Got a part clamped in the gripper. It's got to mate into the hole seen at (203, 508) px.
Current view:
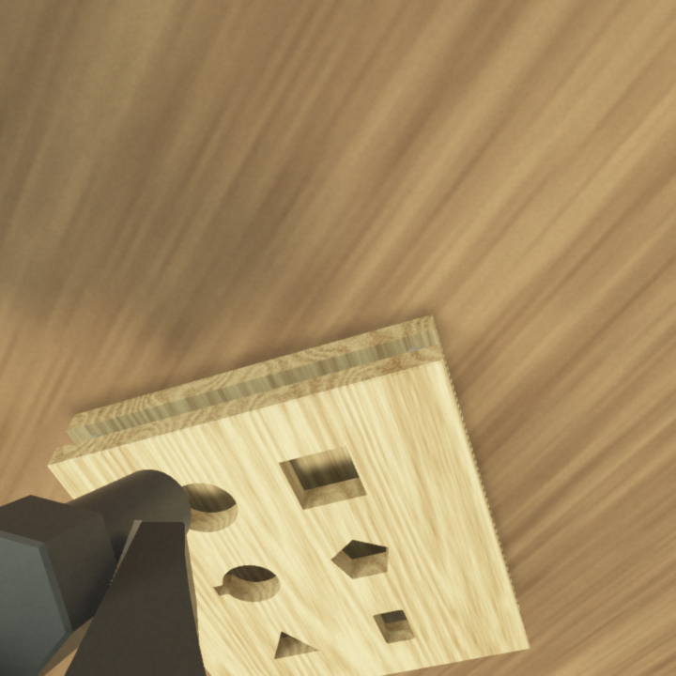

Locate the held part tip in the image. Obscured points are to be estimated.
(154, 510)
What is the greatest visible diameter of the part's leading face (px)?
71 px
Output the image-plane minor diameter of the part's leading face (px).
64 px
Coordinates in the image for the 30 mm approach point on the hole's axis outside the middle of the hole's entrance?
(172, 635)
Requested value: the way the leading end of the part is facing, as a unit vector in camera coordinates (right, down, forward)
[0.19, -0.02, 0.98]
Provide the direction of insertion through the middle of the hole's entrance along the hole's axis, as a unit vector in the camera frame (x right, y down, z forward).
[0.00, -0.54, 0.84]
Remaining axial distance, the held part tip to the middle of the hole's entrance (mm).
24.8 mm
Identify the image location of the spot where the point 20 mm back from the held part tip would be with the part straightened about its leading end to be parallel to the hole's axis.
(118, 620)
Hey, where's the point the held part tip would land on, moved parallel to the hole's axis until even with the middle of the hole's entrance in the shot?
(185, 414)
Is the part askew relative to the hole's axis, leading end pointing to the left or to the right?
Right
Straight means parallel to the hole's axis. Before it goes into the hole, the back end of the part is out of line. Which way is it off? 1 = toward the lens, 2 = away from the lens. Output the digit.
1
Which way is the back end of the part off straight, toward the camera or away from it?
Toward the camera, by 27°.
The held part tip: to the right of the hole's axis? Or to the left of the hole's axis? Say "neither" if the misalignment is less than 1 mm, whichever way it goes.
Left
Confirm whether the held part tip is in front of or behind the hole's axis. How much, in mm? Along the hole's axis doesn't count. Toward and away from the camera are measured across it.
In front, 24.9 mm
